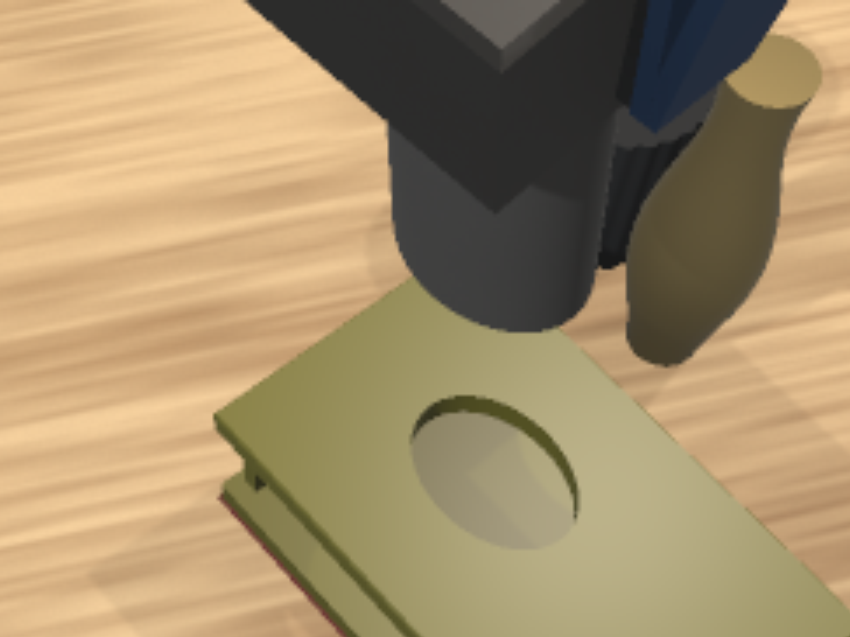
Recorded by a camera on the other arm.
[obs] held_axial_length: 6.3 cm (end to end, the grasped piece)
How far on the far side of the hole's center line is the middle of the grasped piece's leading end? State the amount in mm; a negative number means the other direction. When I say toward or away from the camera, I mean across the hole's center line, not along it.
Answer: +4.8
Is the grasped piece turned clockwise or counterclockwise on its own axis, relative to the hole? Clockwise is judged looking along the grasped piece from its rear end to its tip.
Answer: Counterclockwise
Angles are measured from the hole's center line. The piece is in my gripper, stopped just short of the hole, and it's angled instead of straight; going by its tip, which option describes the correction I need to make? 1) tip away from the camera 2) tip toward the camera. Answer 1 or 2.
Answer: 2
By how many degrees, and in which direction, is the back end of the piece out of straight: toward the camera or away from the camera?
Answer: 4°, toward the camera
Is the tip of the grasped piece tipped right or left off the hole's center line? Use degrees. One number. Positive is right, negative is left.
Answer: +4
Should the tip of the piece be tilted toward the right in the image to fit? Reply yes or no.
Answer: no
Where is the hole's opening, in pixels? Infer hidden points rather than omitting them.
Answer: (494, 471)
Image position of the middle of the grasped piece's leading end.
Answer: (492, 244)
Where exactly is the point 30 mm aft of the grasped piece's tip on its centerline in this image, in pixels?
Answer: (499, 67)
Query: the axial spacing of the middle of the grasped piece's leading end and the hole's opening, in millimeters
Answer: 43.1 mm
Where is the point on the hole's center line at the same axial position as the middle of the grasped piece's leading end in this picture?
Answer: (532, 282)
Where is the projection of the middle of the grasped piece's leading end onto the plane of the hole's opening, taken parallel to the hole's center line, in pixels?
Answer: (461, 438)
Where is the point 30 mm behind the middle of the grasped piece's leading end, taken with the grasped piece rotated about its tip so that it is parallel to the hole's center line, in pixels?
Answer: (523, 51)
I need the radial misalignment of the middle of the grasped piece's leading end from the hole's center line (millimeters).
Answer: 7.5 mm
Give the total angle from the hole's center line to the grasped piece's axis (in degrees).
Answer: 6°
